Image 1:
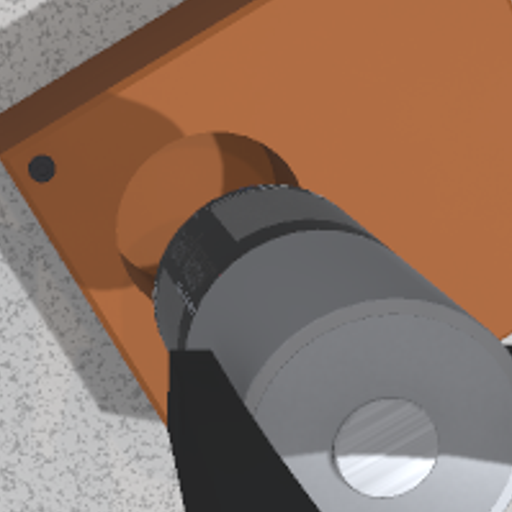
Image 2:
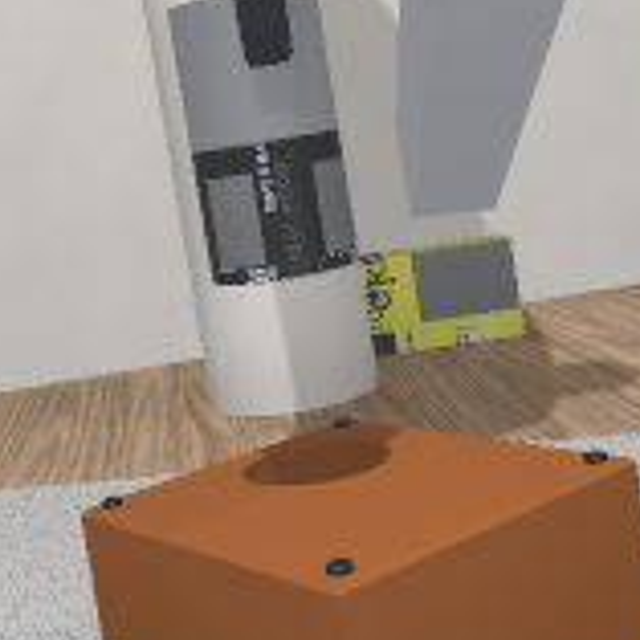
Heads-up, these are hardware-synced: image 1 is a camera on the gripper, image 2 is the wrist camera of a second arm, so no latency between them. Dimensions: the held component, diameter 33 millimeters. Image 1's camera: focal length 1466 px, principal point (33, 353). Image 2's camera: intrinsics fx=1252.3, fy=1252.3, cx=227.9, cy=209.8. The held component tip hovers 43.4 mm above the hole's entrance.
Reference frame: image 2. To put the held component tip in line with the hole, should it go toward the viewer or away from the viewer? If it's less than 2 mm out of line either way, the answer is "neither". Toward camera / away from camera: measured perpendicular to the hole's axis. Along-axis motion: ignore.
neither
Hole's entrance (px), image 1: (212, 227)
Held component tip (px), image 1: (264, 293)
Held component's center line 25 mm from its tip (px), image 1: (304, 344)
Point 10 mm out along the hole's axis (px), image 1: (222, 240)
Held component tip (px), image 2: (286, 271)
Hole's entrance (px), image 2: (317, 462)
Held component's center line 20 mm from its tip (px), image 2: (271, 182)
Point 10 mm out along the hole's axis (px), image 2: (310, 418)
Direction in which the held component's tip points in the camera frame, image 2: [0.16, 0.98, 0.06]
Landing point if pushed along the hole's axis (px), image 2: (317, 462)
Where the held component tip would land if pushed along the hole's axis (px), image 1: (212, 226)
